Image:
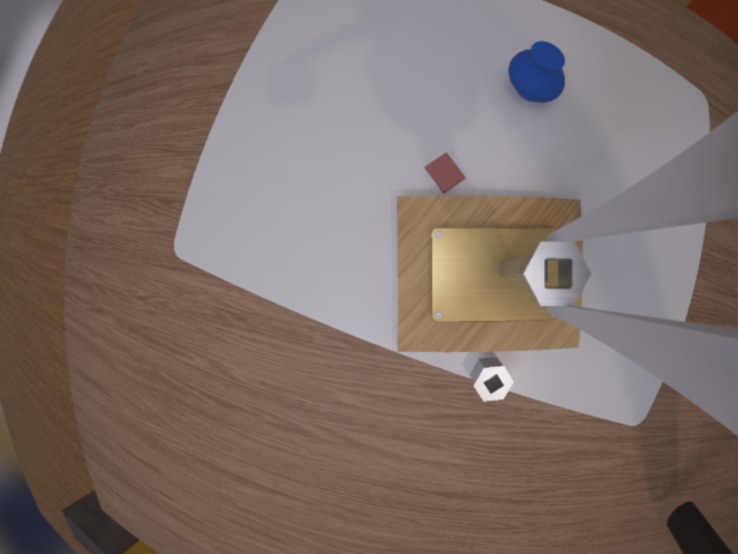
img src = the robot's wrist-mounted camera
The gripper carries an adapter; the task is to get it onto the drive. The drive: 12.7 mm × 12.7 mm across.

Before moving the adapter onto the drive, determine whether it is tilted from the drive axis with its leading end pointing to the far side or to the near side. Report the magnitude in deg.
10.0 degrees to the far side
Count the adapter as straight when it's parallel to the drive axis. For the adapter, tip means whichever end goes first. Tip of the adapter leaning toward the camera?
No
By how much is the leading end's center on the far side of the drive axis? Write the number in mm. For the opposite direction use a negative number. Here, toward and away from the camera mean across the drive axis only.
+1.3
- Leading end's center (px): [546, 273]
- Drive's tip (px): [537, 270]
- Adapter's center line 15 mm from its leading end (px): [552, 273]
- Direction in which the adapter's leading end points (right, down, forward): [0.34, 0.00, 0.94]
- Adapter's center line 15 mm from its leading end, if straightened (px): [557, 274]
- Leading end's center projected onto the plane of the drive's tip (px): [539, 272]
